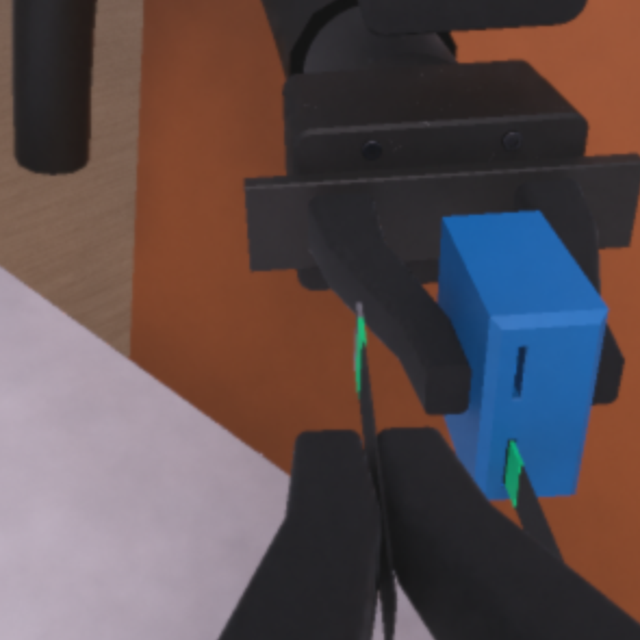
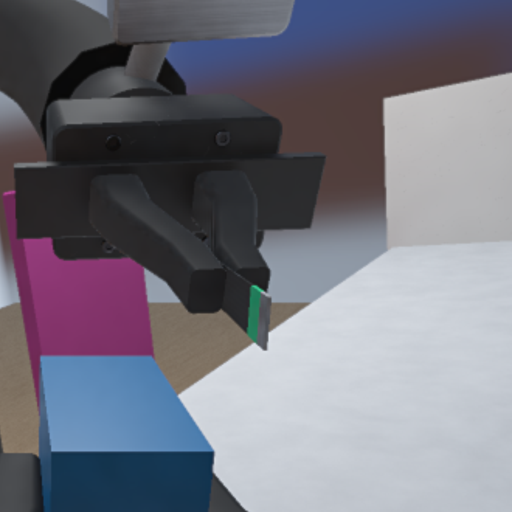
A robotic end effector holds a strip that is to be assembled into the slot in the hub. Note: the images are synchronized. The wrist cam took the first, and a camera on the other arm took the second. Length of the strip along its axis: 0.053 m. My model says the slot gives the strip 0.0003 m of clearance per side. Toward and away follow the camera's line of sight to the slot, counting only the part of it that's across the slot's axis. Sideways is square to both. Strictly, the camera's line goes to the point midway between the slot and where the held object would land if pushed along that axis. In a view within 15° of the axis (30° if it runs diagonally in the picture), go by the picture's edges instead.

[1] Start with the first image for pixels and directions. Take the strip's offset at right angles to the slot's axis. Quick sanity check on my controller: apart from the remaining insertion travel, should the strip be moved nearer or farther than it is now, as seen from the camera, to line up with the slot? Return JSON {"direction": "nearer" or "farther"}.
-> {"direction": "farther"}
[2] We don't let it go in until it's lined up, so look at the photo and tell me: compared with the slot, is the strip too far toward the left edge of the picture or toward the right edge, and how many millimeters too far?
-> Toward the left edge, 21.4 mm
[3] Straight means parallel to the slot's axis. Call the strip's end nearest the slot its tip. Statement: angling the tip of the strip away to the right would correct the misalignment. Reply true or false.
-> false
